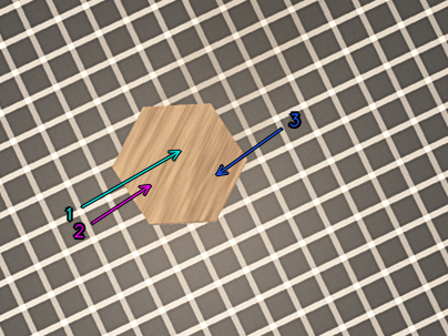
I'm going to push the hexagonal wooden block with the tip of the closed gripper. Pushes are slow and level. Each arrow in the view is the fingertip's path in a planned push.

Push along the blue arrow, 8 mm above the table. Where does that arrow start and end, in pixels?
From (281, 128) to (217, 174)

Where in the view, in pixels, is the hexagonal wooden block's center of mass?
(180, 166)

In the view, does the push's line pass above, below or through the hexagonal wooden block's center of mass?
Below it

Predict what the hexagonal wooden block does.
It slides, and turns clockwise by about 20° (seen from above).
